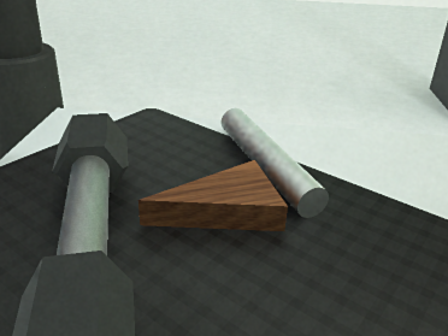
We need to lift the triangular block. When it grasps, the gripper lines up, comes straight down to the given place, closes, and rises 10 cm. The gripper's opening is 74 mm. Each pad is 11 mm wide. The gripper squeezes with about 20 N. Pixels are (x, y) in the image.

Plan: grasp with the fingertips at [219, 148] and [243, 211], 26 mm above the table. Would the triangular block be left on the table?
Yes.
